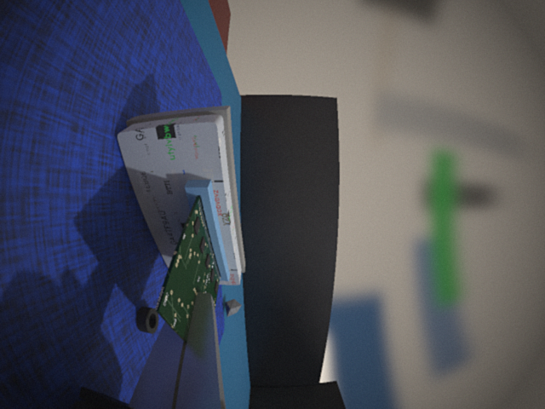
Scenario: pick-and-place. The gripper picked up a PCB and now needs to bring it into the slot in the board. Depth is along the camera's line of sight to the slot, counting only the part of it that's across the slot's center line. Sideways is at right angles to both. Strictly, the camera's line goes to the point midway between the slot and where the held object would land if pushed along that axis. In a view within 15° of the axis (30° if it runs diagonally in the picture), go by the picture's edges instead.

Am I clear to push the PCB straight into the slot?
Yes. It's lined up and straight, so slide it straight in.

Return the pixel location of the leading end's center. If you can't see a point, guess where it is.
[209, 244]

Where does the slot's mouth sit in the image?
[209, 243]

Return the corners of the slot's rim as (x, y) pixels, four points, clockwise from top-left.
[195, 196], [200, 196], [220, 276], [217, 276]

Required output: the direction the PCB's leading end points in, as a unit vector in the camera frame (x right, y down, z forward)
[-0.01, -0.60, 0.80]

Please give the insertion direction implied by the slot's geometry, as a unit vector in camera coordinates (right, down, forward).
[-0.01, -0.60, 0.80]

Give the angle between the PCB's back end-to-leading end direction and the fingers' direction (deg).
0

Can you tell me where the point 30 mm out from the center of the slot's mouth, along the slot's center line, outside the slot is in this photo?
[199, 284]

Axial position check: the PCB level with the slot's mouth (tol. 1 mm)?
Yes

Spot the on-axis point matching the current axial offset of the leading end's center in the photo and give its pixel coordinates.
[209, 244]

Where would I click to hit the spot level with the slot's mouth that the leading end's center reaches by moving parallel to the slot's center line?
[209, 243]
